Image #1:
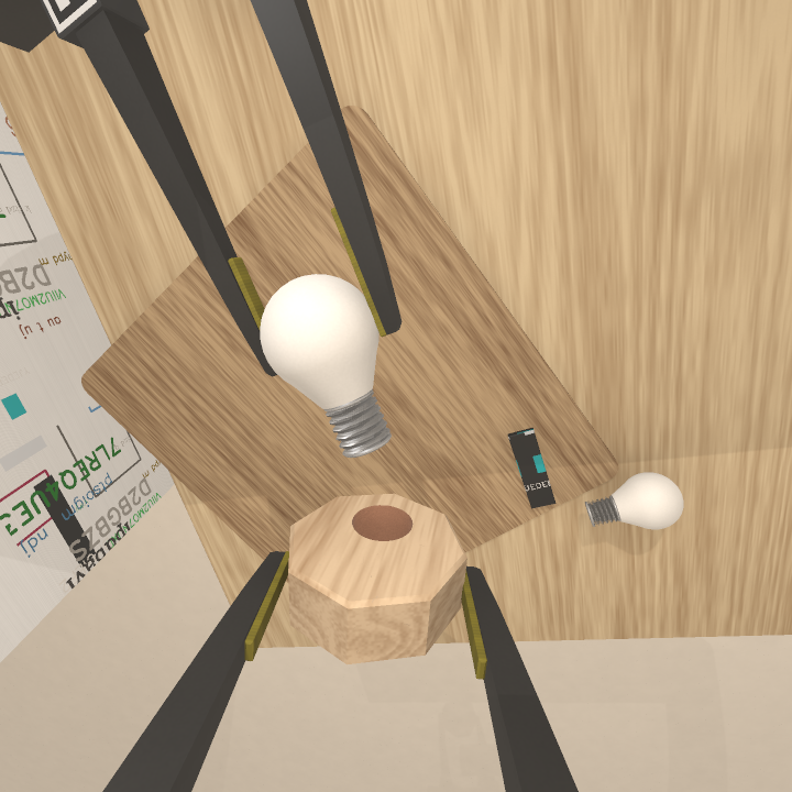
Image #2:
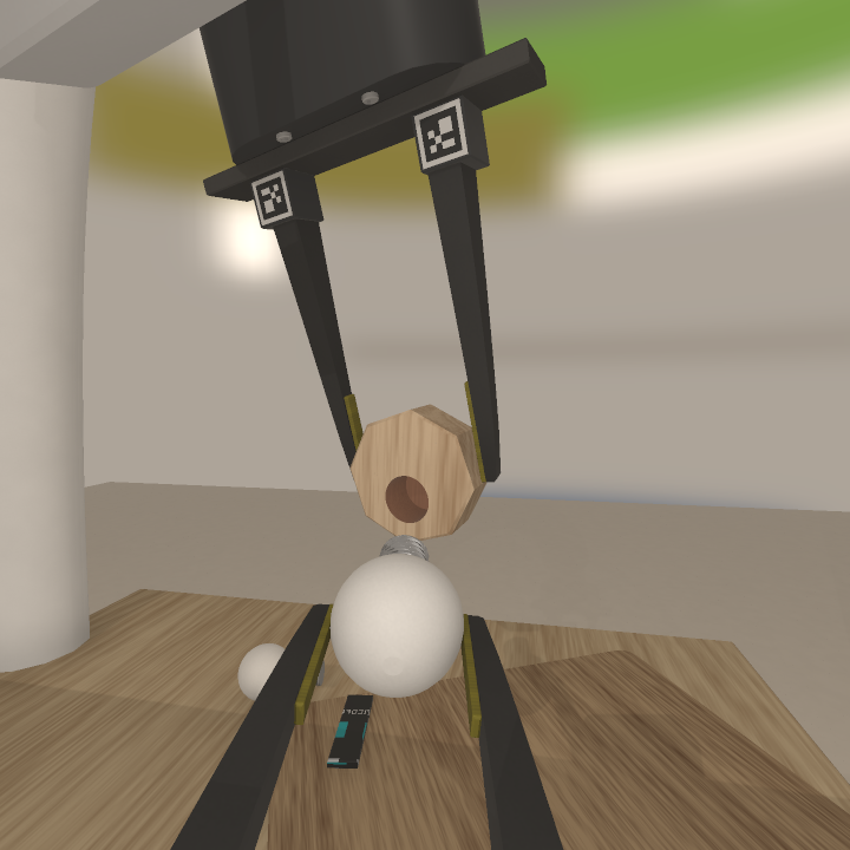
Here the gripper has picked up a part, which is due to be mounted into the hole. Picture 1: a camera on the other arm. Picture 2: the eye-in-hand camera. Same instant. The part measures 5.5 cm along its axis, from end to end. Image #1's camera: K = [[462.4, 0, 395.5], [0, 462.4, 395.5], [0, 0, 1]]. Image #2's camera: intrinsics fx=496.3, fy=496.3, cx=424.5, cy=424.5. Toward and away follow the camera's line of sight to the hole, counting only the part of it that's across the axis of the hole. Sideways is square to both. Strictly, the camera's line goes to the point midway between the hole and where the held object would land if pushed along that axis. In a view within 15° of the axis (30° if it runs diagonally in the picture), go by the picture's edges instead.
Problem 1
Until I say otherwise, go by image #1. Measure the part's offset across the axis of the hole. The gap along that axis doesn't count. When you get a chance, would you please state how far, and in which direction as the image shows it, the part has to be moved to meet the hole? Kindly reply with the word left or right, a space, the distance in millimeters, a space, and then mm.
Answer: right 5 mm
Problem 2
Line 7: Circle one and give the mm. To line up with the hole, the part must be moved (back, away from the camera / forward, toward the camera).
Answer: Forward, toward the camera, 15 mm
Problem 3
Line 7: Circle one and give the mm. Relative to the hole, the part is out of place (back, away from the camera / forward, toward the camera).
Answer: Back, away from the camera, 15 mm
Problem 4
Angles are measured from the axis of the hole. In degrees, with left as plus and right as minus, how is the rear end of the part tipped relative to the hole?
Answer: +24.1°
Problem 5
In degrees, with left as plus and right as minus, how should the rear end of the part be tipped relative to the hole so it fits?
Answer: -24.1°
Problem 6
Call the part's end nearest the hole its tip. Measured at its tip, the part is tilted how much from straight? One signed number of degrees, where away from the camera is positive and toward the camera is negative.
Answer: -6.9°
